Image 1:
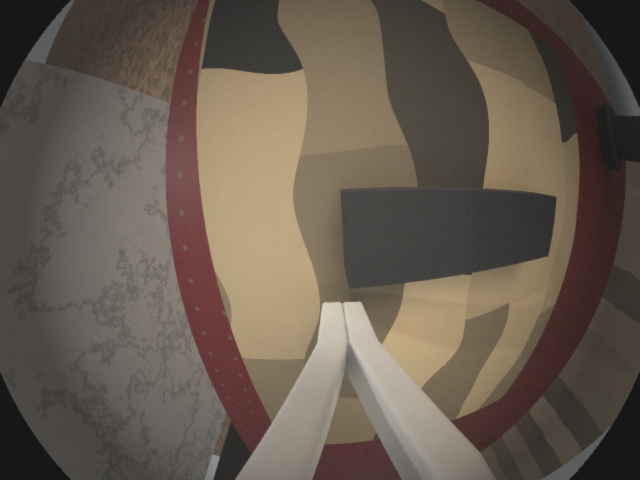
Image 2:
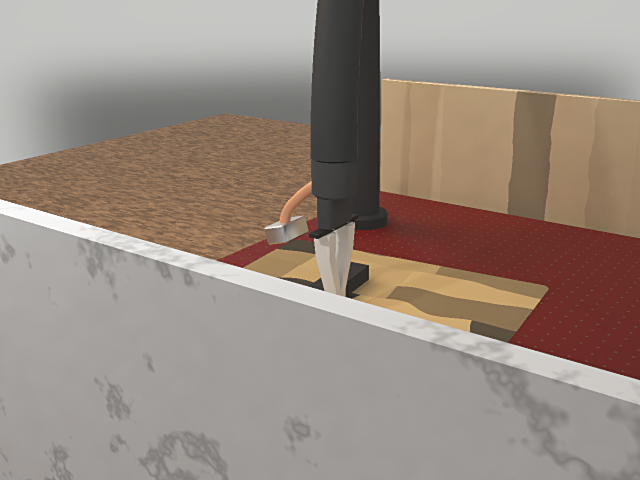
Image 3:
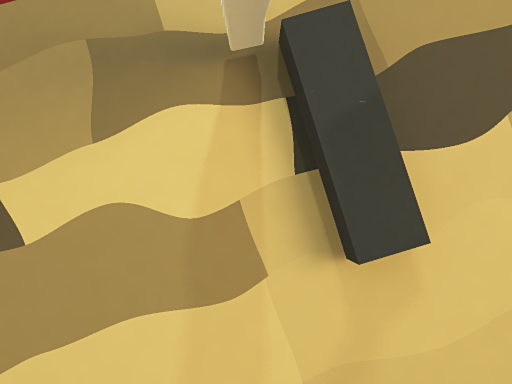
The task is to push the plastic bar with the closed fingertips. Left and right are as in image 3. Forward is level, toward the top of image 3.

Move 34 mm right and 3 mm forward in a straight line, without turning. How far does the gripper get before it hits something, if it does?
About 12 mm
